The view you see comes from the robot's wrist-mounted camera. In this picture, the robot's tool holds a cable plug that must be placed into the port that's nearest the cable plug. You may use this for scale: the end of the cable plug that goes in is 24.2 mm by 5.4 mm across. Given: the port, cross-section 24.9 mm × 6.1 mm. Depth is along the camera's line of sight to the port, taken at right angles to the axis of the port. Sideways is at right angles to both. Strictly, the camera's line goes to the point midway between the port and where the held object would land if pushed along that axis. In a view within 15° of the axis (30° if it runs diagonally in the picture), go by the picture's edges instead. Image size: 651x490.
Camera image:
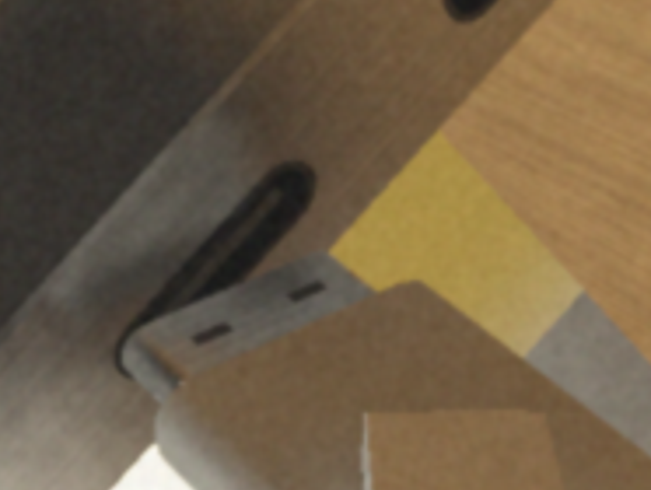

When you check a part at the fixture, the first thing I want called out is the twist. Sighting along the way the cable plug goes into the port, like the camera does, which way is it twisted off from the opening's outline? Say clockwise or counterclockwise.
clockwise
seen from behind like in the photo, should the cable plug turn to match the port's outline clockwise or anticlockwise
anticlockwise
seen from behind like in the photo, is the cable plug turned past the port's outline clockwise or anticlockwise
clockwise
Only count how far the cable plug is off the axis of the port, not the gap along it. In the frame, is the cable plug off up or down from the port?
down
